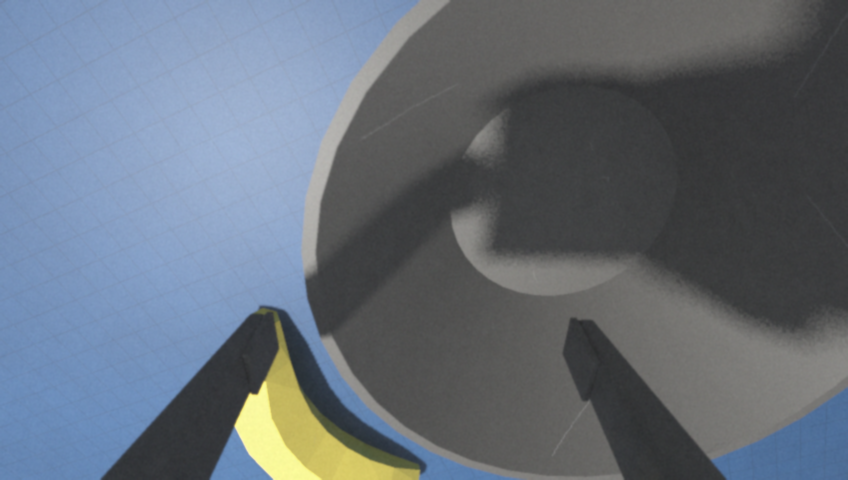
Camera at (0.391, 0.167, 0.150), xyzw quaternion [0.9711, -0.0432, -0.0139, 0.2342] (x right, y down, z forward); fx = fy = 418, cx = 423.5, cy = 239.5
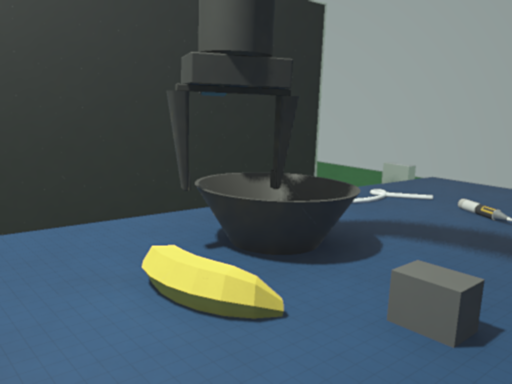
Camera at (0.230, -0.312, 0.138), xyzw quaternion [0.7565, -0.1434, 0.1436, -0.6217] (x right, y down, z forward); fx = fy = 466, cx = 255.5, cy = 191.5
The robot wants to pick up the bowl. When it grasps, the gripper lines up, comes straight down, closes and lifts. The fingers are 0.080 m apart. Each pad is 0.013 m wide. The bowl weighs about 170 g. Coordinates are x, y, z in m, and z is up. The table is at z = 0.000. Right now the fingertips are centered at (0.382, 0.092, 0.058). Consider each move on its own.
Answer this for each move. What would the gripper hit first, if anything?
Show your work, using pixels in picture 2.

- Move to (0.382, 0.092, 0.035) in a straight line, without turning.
Path of the gripper's tip: (231, 189) to (230, 213)
Height above the table: 0.058 m to 0.035 m
Nothing is in the way.
Answer: Nothing

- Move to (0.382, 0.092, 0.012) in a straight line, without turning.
Path of the gripper's tip: (231, 189) to (230, 236)
Height above the table: 0.058 m to 0.012 m
Nothing is in the way.
Answer: Nothing
